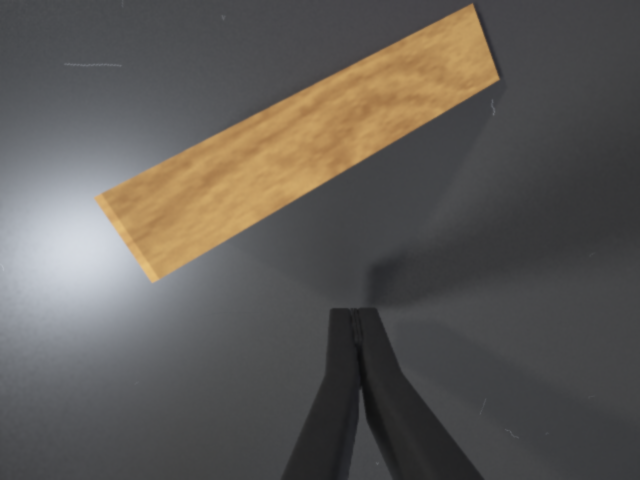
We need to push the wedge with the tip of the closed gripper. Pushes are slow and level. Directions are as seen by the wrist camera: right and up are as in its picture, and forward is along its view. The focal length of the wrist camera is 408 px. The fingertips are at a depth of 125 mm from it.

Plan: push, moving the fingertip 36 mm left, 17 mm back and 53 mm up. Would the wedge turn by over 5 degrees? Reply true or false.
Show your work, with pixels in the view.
The push goes from (353, 331) to (221, 146).
In the view, it goes mostly up.
The center of mass is at (279, 153).
The push's line passes left of the center of mass.
Pushing up, left of the center of mass, turns it clockwise.
Answer: true

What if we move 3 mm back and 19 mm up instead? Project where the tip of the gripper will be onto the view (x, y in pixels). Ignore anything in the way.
(354, 268)

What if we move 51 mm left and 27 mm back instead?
(149, 355)

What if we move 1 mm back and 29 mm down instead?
(353, 427)
